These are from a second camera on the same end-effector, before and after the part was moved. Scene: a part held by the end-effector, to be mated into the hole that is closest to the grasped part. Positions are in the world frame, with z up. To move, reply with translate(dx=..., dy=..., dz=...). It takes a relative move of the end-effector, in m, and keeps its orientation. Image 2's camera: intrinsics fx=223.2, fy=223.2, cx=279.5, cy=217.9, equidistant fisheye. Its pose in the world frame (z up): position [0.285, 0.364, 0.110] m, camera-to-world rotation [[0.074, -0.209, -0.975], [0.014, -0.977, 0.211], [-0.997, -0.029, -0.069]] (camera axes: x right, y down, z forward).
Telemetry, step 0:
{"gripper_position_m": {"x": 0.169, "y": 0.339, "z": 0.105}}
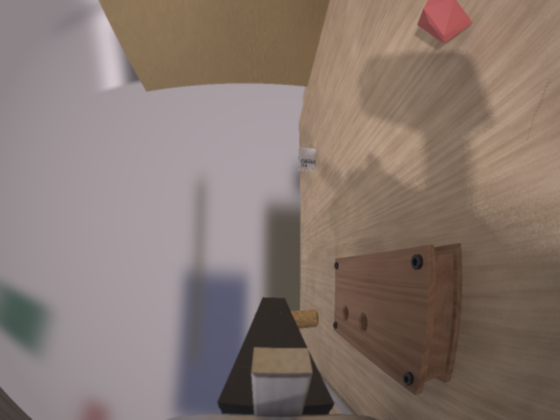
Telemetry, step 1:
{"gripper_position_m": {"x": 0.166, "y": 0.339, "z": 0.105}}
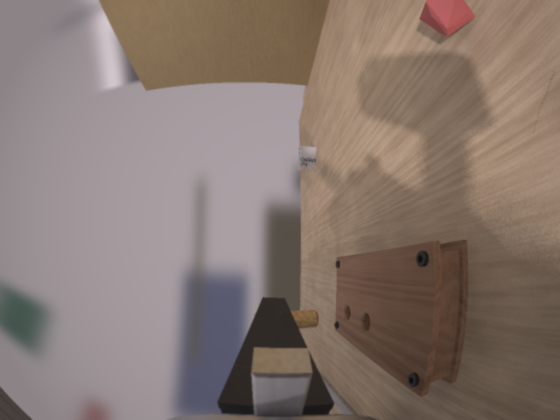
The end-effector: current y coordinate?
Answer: 0.339

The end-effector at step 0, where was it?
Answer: {"x": 0.169, "y": 0.339, "z": 0.105}
